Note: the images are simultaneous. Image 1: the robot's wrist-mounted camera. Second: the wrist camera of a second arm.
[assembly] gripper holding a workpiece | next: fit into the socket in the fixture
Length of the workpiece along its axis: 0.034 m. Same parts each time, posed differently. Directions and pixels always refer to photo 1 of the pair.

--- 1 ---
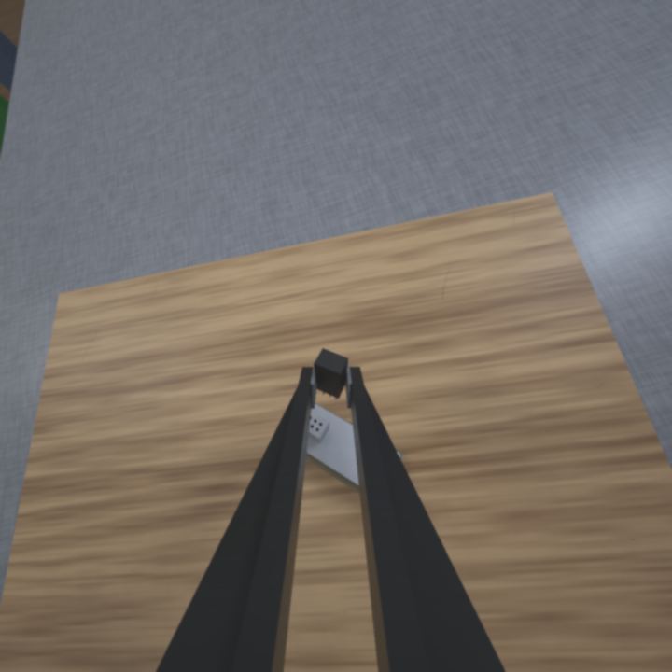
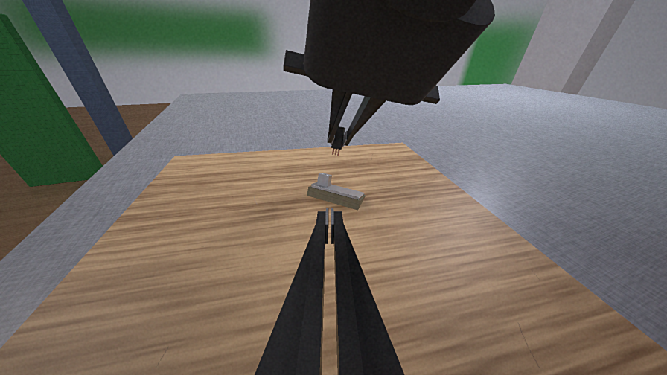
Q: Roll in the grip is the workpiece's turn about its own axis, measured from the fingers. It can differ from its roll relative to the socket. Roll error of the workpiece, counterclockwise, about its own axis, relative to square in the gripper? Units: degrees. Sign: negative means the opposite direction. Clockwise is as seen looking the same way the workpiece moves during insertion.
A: -25

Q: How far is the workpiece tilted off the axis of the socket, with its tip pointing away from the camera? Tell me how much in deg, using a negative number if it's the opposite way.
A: 0

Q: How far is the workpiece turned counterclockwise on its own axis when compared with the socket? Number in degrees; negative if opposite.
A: 6

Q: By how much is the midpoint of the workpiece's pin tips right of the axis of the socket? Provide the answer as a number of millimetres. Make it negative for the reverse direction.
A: 10.2

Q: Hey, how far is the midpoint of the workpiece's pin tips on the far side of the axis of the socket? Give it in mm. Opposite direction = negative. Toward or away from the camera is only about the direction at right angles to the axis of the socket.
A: 7.1
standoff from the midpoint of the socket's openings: 24.5 mm

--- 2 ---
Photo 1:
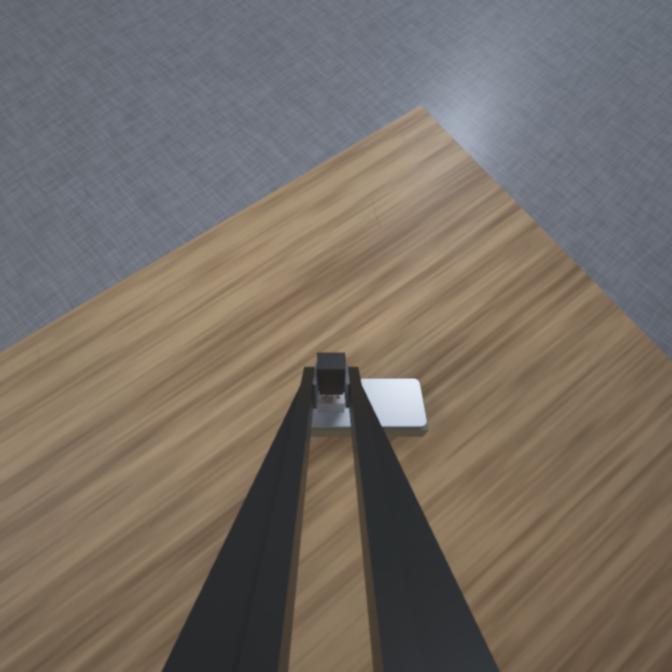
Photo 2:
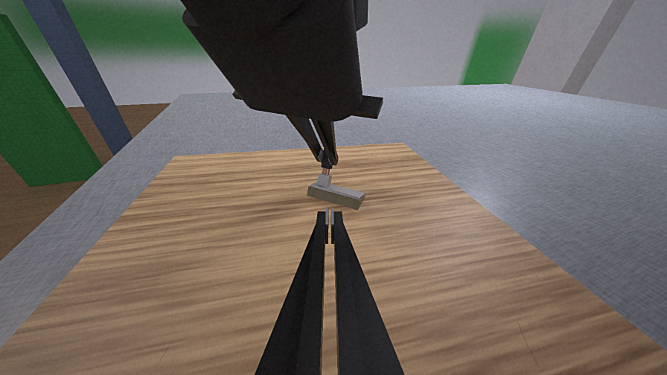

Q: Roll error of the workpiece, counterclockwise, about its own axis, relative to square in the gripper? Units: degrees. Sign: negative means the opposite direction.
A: 0

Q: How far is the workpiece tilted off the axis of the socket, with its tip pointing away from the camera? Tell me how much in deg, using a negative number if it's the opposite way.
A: 0

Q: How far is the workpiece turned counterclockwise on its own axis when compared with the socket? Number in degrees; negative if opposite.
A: 0

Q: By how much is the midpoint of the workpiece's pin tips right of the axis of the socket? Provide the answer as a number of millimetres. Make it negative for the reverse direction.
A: 0.0

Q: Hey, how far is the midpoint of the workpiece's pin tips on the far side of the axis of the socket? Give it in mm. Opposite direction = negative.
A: 0.0
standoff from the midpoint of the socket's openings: 0.1 mm
